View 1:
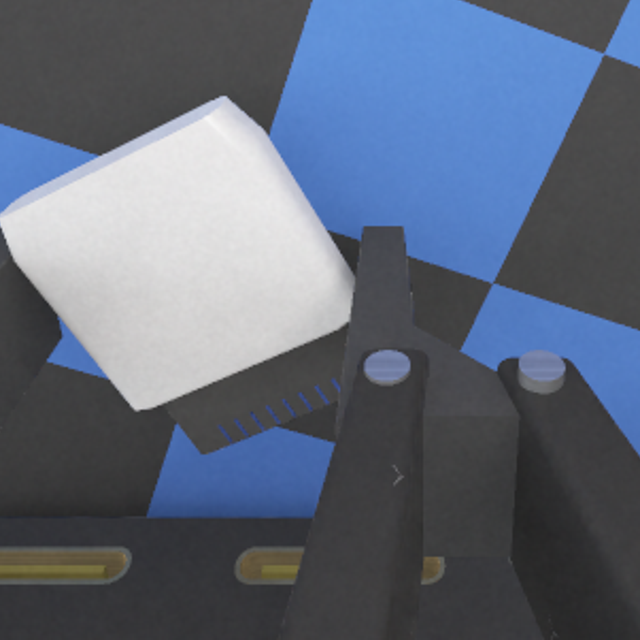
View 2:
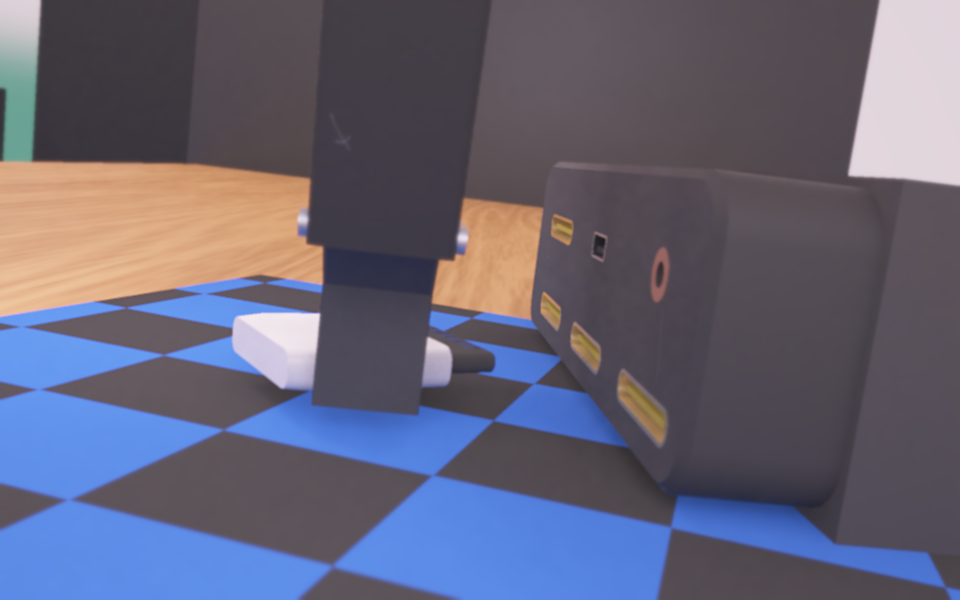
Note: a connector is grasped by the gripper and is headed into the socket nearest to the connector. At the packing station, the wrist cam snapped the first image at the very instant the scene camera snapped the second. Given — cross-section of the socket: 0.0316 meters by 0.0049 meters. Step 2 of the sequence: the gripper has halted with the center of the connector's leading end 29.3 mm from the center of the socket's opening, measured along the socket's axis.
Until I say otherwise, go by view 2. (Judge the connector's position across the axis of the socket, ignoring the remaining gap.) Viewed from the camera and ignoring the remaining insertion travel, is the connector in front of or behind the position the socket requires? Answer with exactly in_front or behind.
in_front

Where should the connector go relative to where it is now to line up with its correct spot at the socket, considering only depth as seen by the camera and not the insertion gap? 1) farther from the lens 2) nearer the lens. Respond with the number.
1

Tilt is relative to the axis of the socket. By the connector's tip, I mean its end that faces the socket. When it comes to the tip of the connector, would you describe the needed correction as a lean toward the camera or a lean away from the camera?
Toward

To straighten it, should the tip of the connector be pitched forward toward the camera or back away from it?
The tip should be pitched forward toward the camera.

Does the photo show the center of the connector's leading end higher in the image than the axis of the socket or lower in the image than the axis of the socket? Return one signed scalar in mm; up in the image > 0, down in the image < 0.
-3.1

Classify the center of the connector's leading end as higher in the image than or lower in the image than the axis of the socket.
Lower
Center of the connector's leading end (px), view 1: [291, 411]
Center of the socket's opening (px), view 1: [340, 565]
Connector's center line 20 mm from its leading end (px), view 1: [218, 308]
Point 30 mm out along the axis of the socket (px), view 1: [331, 417]
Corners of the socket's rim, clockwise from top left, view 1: [245, 551], [438, 551], [438, 579], [238, 579]
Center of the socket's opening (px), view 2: [584, 346]
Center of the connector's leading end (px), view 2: [458, 347]
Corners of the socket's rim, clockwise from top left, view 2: [573, 323], [600, 350], [597, 372], [570, 343]
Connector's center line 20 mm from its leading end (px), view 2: [376, 348]
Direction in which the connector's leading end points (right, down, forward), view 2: [0.85, 0.01, 0.53]
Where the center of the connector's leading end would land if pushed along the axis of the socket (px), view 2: [588, 360]
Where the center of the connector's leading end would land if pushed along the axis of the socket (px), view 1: [304, 554]
